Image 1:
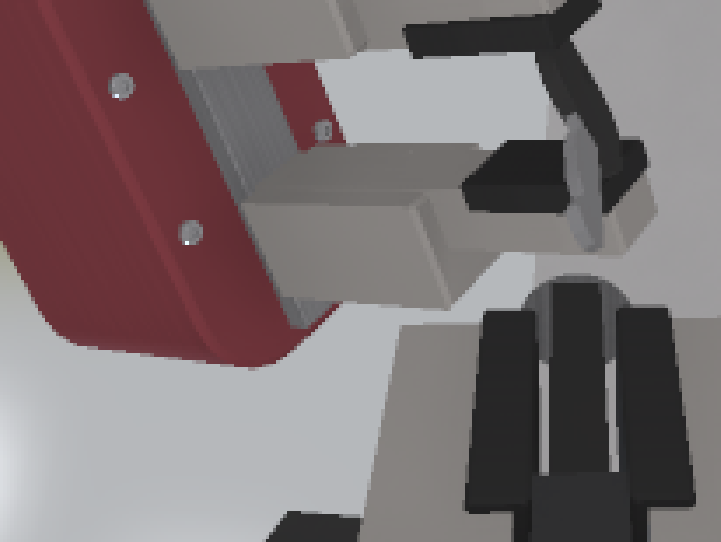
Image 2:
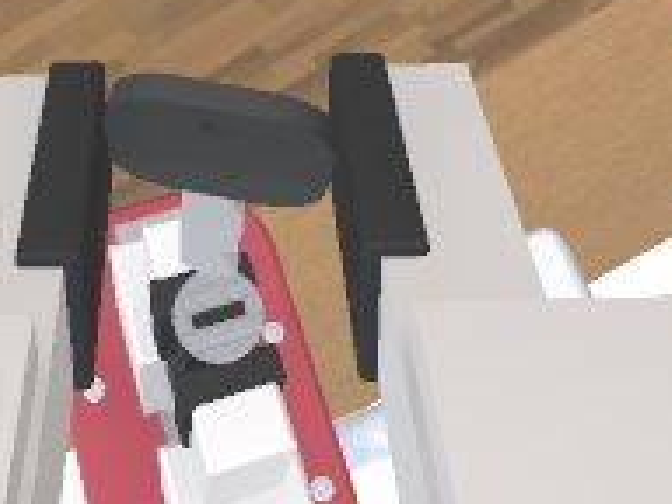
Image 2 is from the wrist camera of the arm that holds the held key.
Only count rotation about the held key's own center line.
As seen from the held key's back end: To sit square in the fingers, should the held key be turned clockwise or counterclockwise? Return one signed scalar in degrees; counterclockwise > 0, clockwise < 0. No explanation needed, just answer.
12
